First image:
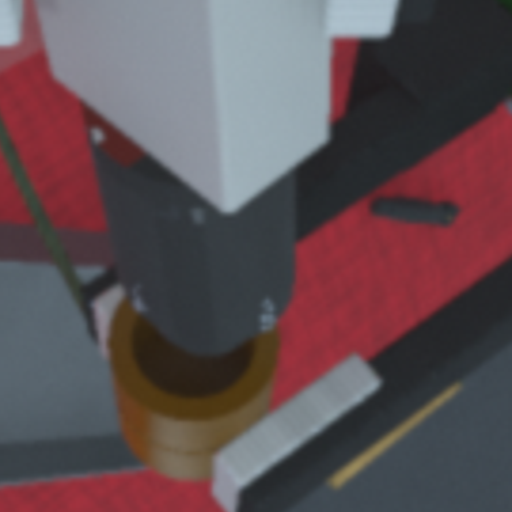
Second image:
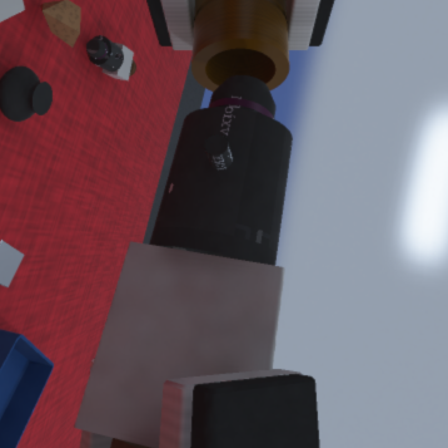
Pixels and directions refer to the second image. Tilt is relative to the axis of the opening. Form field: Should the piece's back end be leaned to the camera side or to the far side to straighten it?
The back end should be leaned 2° to the far side.
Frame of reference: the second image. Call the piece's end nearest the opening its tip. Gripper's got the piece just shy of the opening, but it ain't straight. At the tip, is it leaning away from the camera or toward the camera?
Away
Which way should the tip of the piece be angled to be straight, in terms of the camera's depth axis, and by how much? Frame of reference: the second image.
Toward the camera, 2°
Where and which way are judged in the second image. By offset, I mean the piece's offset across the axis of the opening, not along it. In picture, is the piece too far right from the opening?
Yes
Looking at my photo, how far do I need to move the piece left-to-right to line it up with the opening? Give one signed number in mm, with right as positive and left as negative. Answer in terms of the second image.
-1.6 mm
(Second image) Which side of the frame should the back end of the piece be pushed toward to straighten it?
Right
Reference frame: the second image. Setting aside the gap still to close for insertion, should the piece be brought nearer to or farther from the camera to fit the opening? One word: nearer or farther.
farther
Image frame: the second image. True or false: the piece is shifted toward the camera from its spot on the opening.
True
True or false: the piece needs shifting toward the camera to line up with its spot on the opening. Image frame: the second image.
False
